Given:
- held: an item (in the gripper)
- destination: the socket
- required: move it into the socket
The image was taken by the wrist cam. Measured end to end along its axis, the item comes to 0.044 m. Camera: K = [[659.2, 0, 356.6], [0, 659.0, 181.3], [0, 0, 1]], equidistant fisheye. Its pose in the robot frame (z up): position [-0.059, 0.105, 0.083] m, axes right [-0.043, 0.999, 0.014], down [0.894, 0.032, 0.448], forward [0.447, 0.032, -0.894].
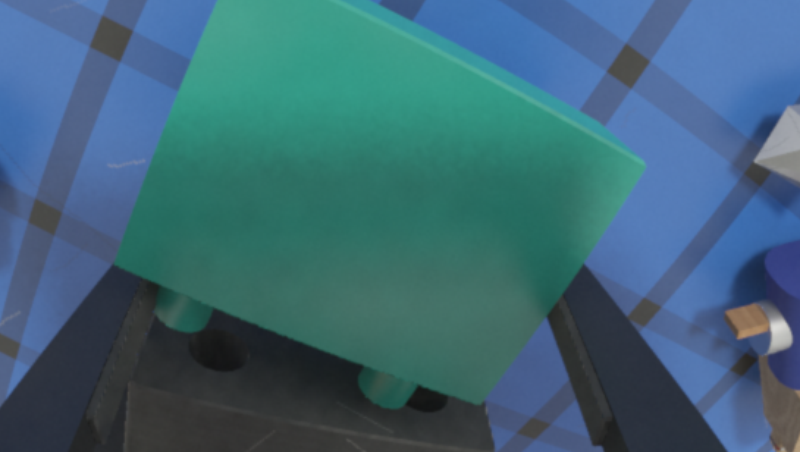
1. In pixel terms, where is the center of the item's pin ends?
(282, 356)
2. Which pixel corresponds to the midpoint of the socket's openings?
(321, 372)
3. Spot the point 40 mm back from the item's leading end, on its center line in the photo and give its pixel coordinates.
(434, 79)
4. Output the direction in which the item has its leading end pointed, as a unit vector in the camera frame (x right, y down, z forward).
[-0.45, 0.83, 0.33]
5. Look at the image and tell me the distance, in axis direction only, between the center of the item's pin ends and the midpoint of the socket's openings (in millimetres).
3.7 mm
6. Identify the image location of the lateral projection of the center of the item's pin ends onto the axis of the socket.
(328, 353)
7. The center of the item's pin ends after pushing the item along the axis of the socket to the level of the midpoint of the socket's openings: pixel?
(276, 376)
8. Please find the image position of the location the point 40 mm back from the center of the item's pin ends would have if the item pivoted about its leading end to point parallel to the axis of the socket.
(370, 60)
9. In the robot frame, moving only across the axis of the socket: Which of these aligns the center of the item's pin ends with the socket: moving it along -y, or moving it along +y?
+y
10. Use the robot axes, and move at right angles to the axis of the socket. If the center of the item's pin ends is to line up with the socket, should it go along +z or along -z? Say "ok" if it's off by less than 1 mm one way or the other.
-z
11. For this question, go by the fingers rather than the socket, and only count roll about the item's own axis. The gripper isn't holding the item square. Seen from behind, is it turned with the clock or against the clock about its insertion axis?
It's turned against the clock.
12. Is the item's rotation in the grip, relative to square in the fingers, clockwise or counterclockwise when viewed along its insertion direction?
Counterclockwise
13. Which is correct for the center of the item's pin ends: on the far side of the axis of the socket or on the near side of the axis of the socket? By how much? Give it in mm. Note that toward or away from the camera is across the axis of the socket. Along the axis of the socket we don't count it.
Near side, 3.5 mm
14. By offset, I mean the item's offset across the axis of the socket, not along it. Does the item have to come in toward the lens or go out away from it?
out
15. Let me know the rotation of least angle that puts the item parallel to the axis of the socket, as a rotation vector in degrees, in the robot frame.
[1, 4, 11]
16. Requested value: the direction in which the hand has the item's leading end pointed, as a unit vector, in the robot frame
[0.91, -0.41, 0.07]
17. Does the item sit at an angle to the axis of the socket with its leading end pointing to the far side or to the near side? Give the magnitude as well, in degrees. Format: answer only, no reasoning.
Near side, 6 deg
